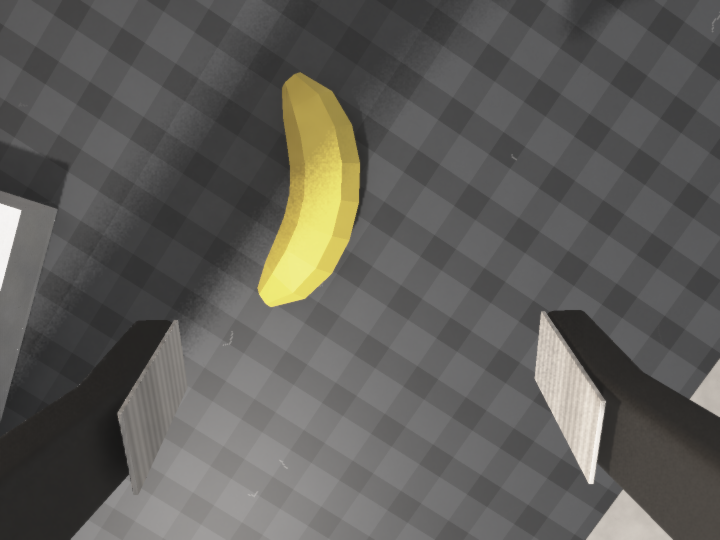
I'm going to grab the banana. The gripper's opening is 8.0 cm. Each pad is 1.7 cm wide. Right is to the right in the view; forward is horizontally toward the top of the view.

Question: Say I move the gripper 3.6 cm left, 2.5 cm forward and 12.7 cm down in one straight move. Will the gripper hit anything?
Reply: No.
